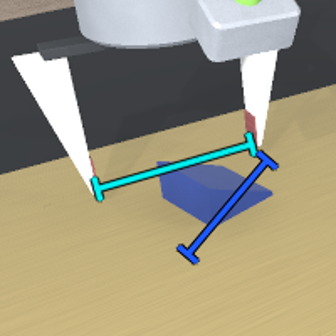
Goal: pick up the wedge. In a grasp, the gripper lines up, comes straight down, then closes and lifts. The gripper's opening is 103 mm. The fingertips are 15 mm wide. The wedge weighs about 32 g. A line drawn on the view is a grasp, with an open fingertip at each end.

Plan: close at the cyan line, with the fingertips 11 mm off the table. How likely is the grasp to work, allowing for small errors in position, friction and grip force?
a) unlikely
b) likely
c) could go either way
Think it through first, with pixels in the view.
Open fingertips: (97, 189) and (251, 144)
Way in: clear.
The fingers overlap it by 2 mm from their tips.
They meet a corner or a slope.
That's too steep for friction to hold.
Answer: a
